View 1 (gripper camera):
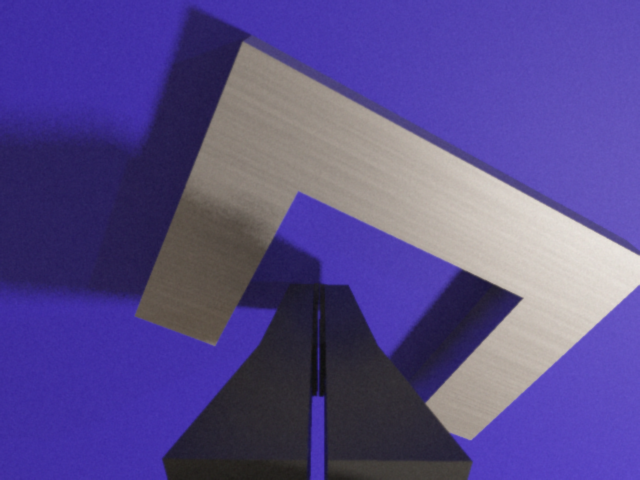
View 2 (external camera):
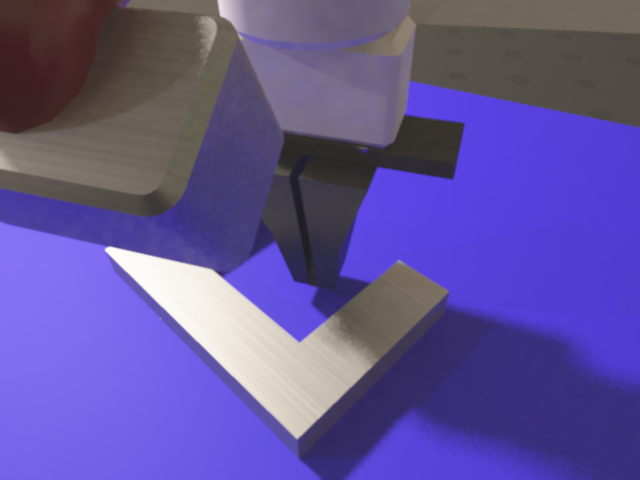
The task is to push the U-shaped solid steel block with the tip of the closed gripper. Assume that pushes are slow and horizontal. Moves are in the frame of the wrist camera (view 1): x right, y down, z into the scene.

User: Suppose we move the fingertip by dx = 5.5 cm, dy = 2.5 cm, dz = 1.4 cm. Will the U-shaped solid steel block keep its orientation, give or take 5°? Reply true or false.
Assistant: false

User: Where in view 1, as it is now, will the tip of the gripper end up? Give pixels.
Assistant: [491, 379]

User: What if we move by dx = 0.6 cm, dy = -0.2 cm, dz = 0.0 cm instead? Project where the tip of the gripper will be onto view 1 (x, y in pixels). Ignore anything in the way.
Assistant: [339, 301]

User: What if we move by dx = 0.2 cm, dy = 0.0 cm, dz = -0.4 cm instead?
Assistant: [327, 310]

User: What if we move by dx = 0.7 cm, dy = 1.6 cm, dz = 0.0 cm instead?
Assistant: [342, 365]
